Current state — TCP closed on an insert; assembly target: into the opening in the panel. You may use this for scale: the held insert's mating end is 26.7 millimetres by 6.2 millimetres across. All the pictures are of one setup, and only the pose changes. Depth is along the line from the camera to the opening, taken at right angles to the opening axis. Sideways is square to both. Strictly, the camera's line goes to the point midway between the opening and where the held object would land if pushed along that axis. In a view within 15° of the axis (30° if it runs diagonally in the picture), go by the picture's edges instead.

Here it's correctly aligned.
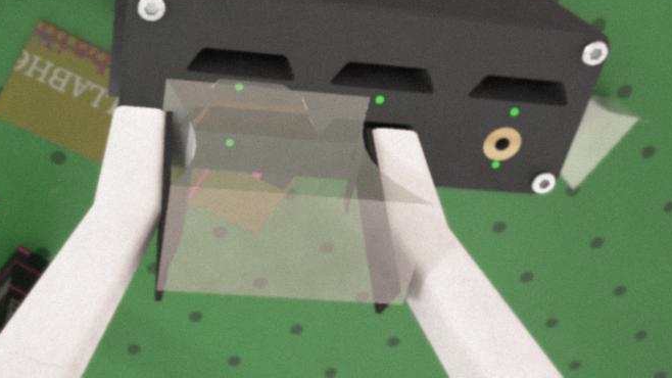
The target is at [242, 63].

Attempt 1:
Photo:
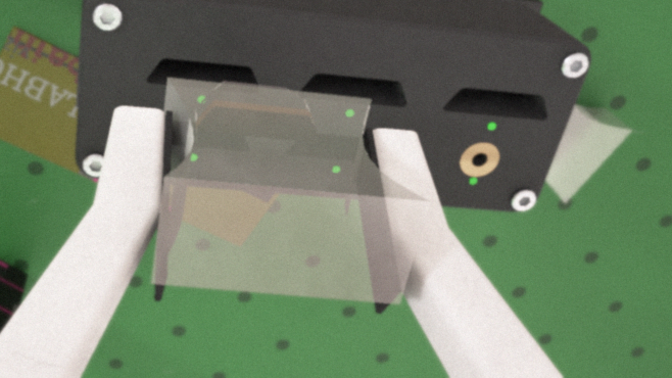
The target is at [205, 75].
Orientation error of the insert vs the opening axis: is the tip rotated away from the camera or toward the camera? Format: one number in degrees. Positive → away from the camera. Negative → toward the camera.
+2
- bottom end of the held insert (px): [253, 93]

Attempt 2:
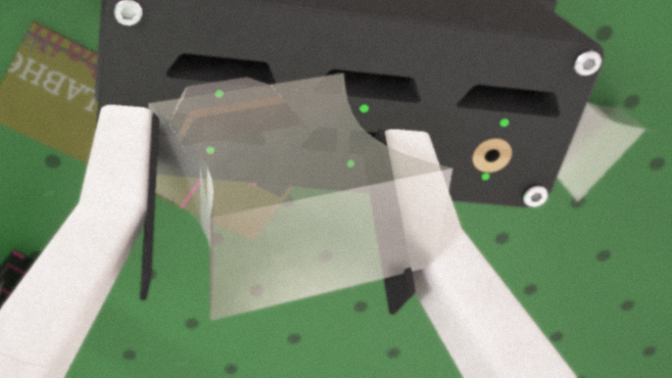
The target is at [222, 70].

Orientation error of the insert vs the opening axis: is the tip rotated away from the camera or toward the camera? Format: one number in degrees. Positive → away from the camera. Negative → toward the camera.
-3
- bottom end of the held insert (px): [217, 90]

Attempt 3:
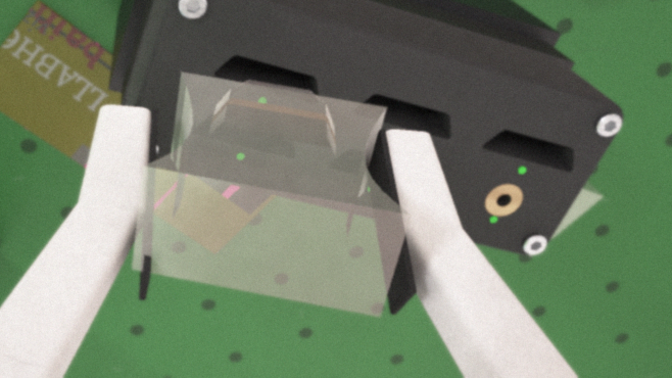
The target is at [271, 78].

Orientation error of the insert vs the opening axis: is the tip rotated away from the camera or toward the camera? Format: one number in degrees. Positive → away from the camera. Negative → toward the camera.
+5
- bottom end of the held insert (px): [277, 93]

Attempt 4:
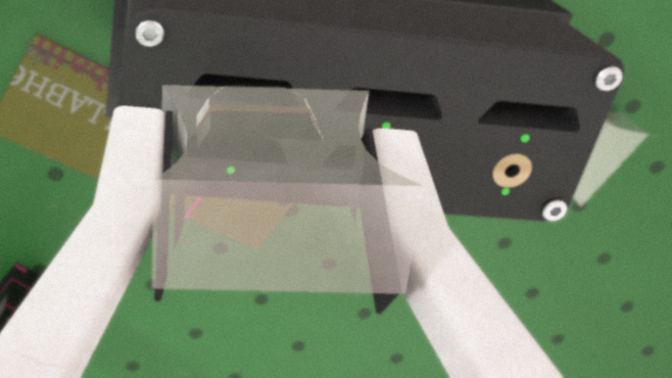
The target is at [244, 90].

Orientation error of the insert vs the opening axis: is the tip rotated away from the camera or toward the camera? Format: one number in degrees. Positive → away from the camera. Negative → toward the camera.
+4
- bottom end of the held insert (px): [254, 95]

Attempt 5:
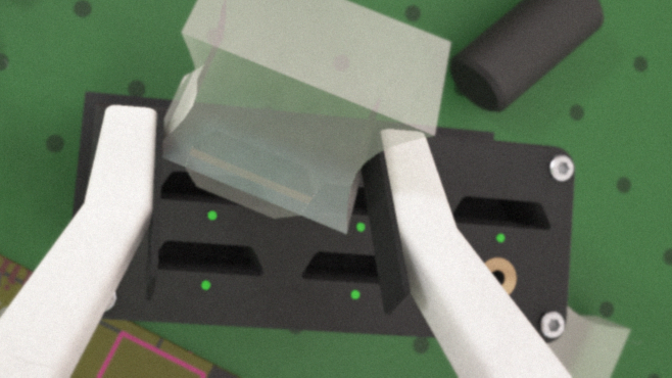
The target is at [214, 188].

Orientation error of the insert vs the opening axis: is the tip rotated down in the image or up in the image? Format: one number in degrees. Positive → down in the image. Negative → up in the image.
+31
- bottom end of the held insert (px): [238, 194]

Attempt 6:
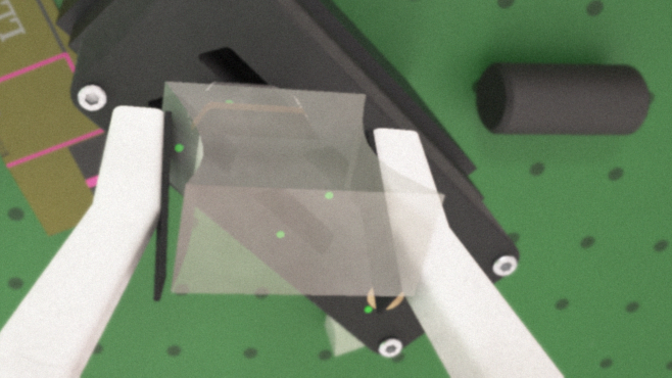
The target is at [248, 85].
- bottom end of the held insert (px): [243, 92]

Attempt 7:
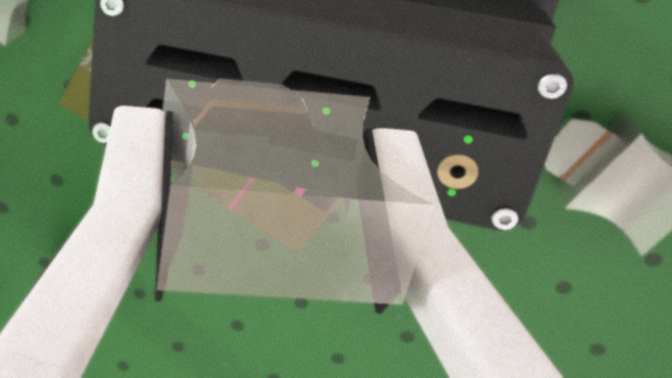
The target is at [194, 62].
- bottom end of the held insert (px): [249, 90]
